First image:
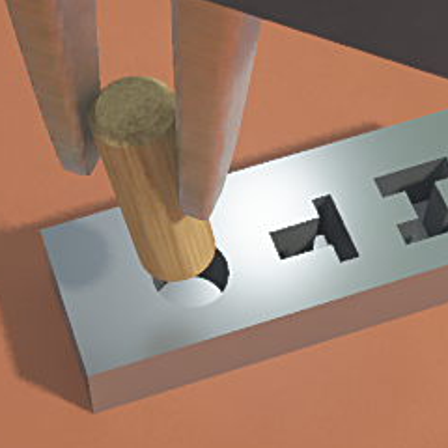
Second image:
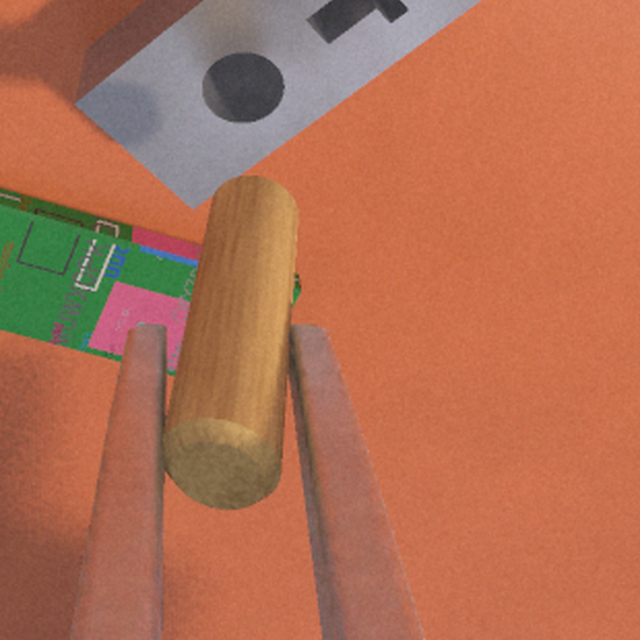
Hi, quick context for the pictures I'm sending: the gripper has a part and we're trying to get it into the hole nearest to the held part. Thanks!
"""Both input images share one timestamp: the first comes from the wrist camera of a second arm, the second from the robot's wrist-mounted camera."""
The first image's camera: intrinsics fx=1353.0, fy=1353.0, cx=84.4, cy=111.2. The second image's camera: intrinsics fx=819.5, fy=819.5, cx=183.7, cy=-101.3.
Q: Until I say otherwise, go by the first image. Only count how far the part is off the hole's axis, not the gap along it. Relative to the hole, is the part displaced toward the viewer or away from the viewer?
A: Toward the viewer
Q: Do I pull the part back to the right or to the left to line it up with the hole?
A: right
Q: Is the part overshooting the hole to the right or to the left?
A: left
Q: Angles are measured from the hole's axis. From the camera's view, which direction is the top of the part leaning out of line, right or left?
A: Left
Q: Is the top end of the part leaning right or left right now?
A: Left
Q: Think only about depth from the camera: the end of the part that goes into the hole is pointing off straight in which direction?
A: Toward the camera
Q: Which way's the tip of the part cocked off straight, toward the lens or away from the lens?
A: Toward
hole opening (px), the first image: (190, 271)
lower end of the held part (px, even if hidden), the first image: (178, 251)
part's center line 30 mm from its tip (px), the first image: (142, 142)
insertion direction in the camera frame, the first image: [0.06, 0.55, 0.83]
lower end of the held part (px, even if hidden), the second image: (255, 204)
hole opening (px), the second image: (243, 88)
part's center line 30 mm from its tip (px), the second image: (229, 395)
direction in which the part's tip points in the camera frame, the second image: [0.18, -0.35, 0.92]
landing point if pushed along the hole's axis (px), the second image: (245, 122)
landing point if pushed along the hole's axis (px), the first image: (178, 304)
